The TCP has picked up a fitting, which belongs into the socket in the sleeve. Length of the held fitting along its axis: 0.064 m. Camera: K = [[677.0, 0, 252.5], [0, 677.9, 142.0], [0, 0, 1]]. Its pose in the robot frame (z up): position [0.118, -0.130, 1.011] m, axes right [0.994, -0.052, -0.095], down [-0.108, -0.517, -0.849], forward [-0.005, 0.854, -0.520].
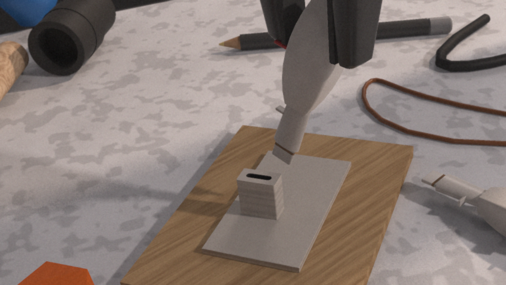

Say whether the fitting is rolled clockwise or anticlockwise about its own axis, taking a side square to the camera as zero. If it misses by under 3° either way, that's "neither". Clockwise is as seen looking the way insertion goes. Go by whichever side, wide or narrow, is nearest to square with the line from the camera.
clockwise
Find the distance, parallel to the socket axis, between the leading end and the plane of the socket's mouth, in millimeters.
1.8 mm
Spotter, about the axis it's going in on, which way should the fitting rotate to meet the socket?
Counterclockwise
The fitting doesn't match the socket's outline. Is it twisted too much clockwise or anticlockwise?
clockwise
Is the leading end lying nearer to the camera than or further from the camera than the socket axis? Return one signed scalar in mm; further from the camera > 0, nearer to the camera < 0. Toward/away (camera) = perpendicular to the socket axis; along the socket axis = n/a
+7.0
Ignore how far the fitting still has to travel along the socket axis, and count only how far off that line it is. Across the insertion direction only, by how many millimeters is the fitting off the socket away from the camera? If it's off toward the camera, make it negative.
+7.0 mm
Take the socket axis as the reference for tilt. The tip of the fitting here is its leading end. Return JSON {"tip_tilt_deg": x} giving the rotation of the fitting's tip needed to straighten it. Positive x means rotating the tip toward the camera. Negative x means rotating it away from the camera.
{"tip_tilt_deg": 7}
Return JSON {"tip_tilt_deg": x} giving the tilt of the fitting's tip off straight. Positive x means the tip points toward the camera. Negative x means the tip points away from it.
{"tip_tilt_deg": -7}
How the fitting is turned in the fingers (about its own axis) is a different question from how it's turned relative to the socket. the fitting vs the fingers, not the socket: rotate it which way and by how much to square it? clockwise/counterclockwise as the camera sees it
clockwise, 17°
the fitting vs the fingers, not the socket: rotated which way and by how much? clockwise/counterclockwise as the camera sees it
counterclockwise, 17°
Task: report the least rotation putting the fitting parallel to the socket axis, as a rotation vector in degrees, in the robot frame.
[-8, -19, 0]
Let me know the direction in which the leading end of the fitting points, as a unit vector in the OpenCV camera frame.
[-0.23, 0.76, 0.60]
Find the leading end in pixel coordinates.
(281, 158)
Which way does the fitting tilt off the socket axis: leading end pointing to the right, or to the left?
left
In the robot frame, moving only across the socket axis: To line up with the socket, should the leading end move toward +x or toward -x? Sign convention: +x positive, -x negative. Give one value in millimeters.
-8.3
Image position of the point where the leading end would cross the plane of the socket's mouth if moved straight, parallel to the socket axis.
(281, 162)
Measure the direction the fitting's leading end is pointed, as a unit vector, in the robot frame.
[-0.32, 0.13, -0.94]
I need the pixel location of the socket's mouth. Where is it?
(258, 176)
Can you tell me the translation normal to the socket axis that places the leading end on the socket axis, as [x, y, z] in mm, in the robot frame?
[-8.3, -6.8, 0.0]
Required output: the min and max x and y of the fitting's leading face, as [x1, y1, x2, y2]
[271, 151, 291, 165]
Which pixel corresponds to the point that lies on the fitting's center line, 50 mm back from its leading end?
(324, 32)
